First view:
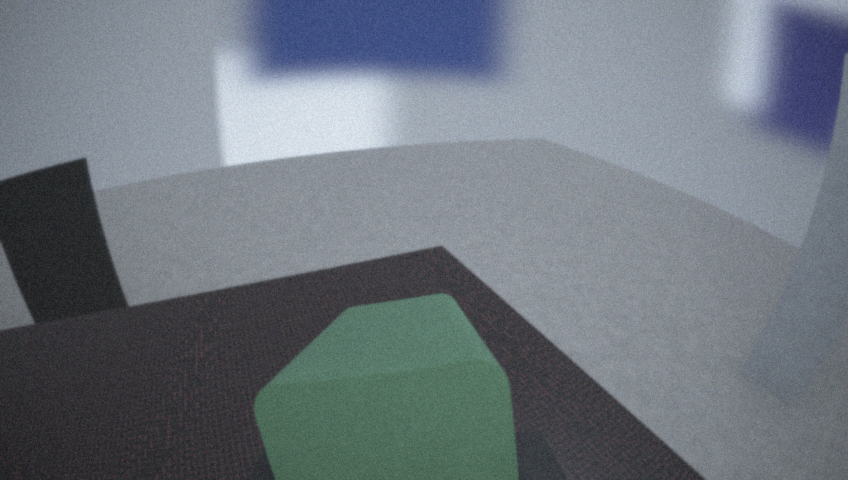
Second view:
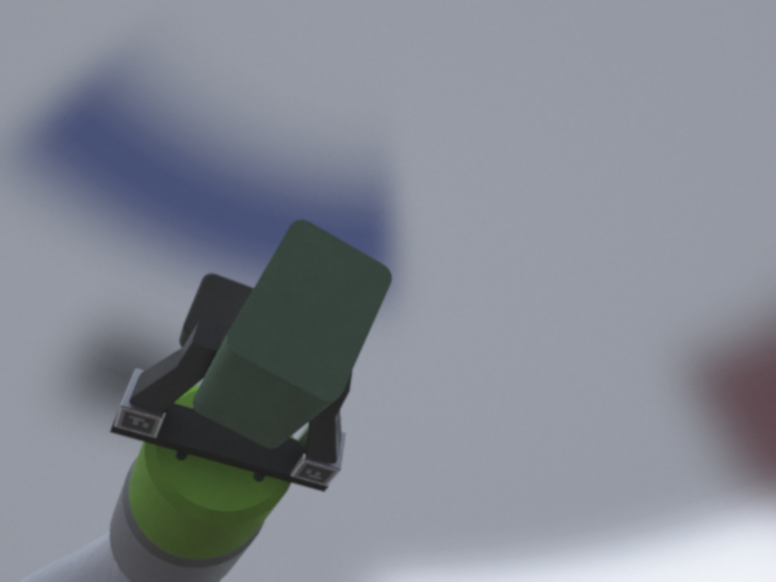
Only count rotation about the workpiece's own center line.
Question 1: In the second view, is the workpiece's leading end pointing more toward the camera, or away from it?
toward

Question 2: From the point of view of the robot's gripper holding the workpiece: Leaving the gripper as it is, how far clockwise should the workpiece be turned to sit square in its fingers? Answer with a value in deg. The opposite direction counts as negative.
11

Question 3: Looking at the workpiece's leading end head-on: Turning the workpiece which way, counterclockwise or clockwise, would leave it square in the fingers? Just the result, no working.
counterclockwise
